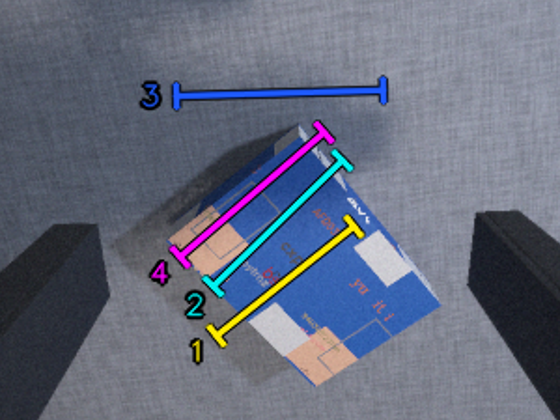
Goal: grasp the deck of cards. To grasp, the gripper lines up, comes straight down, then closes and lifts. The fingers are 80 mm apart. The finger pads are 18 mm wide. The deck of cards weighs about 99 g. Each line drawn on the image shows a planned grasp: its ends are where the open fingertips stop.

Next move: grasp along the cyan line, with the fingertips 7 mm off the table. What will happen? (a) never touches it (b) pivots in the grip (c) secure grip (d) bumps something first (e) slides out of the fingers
c
